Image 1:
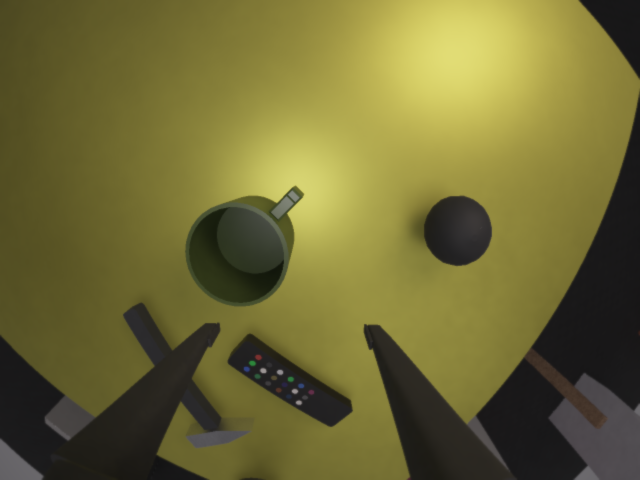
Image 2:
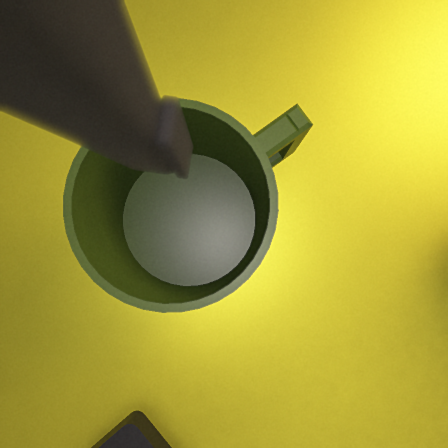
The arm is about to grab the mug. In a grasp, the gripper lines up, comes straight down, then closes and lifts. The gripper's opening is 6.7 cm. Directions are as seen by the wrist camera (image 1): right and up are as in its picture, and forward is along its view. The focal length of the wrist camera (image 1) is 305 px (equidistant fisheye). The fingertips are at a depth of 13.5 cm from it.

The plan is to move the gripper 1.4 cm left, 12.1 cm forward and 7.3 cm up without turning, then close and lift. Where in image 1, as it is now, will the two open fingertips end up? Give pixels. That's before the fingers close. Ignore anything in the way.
(248, 202) and (327, 201)

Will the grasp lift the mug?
No

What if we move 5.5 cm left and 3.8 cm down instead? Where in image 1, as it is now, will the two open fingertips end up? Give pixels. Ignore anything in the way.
(135, 382) and (250, 397)

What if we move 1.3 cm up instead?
(218, 300) and (364, 301)

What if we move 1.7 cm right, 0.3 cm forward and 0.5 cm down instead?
(257, 336) and (397, 334)

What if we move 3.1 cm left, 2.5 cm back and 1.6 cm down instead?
(141, 370) and (292, 384)
